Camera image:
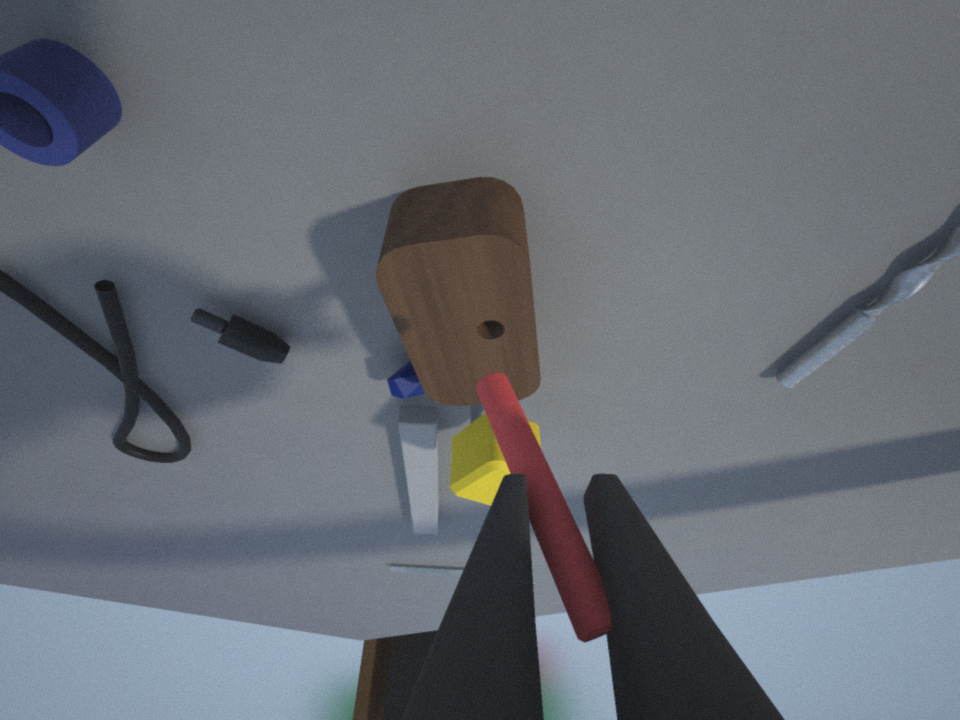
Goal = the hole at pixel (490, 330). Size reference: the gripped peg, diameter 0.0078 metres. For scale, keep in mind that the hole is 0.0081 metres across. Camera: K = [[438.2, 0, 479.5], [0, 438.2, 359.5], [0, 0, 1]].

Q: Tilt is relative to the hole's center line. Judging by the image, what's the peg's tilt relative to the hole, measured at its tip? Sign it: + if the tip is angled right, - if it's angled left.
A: -19°
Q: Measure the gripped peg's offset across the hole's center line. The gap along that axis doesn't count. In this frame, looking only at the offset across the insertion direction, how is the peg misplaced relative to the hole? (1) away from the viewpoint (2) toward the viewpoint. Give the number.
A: 2
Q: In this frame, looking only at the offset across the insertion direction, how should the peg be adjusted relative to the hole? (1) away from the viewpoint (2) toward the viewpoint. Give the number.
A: 1
